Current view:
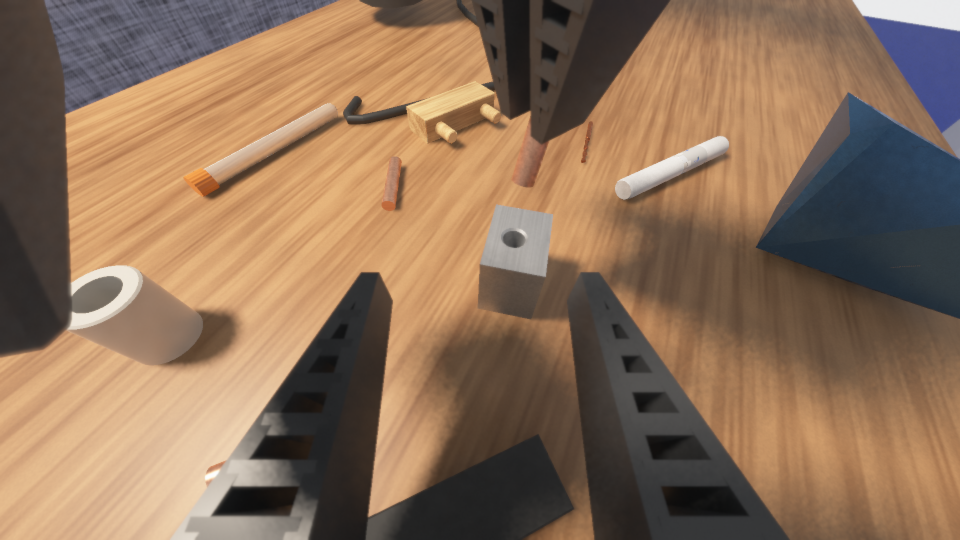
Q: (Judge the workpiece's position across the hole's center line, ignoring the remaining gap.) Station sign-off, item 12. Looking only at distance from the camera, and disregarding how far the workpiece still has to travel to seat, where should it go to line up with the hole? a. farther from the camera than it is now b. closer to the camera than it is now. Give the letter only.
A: a
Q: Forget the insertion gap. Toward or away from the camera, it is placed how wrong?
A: Too much toward the camera
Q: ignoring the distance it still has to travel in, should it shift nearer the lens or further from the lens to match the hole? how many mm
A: further from the lens, 1.7 mm
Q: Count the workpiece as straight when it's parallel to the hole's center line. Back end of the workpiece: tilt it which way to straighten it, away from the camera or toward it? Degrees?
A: Toward the camera, 18°
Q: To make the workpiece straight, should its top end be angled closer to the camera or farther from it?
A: It should be angled closer to the camera.
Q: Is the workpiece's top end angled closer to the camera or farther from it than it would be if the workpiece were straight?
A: It's angled farther from the camera.
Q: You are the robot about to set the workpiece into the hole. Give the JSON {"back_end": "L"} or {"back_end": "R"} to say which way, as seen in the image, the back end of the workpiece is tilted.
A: {"back_end": "R"}
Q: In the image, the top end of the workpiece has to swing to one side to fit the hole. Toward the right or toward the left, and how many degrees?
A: Toward the left, 8°
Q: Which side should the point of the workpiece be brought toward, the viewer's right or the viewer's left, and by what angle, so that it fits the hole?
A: The viewer's right, 8°
